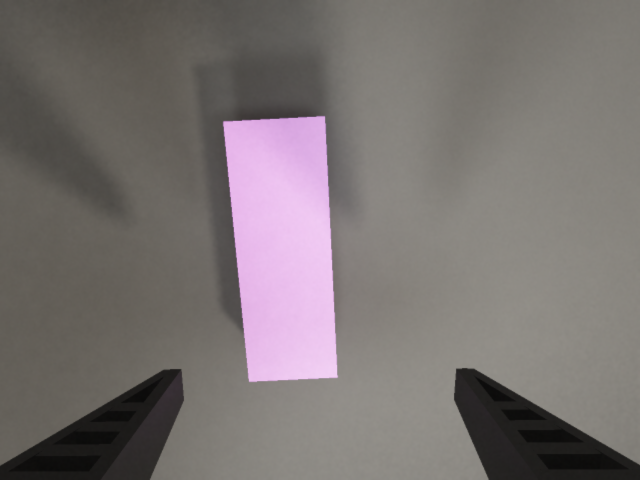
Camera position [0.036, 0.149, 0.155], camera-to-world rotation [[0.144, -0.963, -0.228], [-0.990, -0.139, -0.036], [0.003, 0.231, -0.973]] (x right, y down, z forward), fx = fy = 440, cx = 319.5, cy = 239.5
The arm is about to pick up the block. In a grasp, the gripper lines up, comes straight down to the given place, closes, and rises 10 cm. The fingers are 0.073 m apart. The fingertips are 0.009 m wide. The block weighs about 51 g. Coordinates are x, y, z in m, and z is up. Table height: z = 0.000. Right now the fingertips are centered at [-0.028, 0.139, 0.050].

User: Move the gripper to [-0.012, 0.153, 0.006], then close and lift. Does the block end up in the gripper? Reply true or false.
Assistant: true

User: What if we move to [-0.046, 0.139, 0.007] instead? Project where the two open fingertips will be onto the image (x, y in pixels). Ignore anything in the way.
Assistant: [213, 363] and [410, 363]

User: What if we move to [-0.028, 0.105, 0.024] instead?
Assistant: [310, 355] and [533, 354]

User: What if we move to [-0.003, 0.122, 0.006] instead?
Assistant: [273, 258] and [480, 257]
